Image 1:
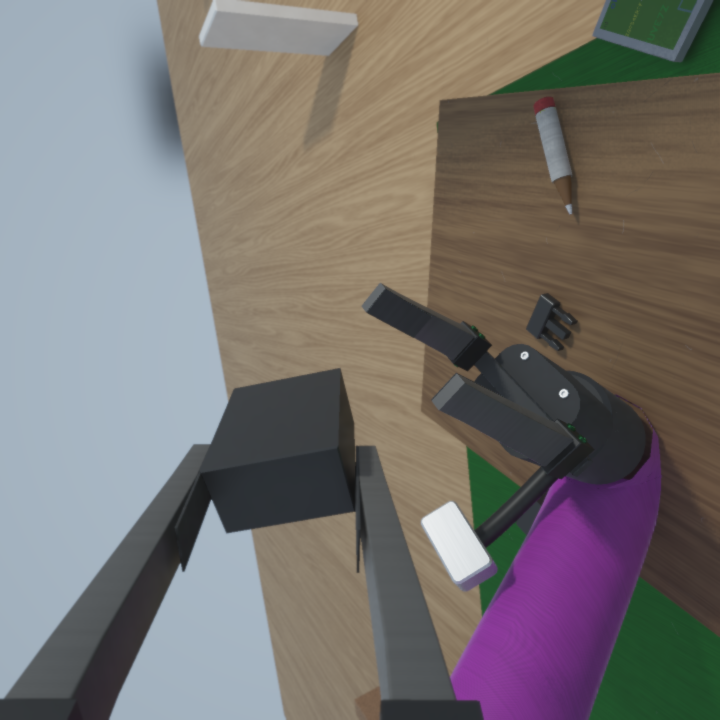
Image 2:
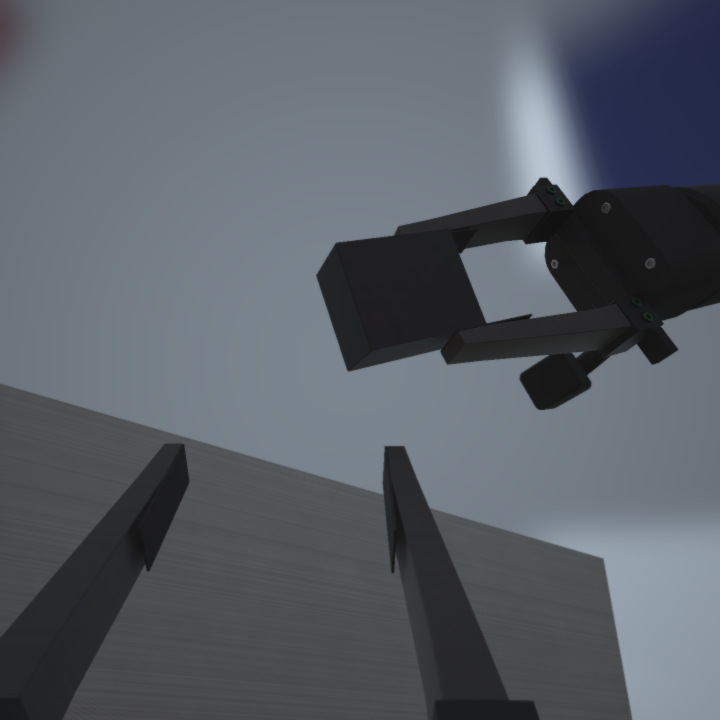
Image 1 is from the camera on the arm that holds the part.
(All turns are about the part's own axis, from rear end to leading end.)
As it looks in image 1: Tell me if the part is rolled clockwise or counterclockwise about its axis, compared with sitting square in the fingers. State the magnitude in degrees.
Counterclockwise, 13.1 deg

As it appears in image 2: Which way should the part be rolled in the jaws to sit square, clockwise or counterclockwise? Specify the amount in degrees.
Counterclockwise, 13.1 deg

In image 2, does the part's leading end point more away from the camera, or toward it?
Toward
